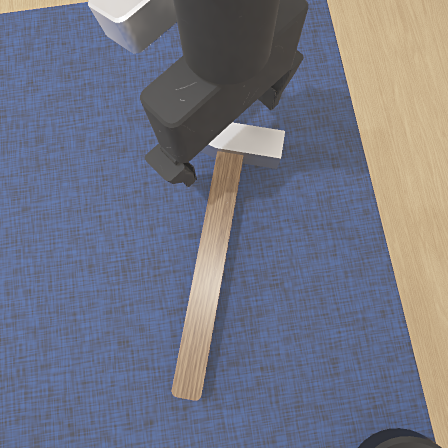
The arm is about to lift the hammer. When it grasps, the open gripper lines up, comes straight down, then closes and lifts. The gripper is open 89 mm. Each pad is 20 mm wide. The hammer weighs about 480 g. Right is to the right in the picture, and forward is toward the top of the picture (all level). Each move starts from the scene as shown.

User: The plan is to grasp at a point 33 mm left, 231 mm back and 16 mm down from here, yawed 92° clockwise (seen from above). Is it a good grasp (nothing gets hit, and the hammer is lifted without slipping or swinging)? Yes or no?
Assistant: No

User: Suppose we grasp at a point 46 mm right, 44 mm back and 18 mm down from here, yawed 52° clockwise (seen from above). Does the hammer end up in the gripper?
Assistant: No

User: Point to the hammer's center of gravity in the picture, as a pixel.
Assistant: (233, 157)

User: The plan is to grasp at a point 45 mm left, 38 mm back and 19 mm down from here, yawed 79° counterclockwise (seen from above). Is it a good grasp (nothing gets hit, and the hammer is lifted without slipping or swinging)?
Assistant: No

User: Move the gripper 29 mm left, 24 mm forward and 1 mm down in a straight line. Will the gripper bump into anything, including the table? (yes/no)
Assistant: no
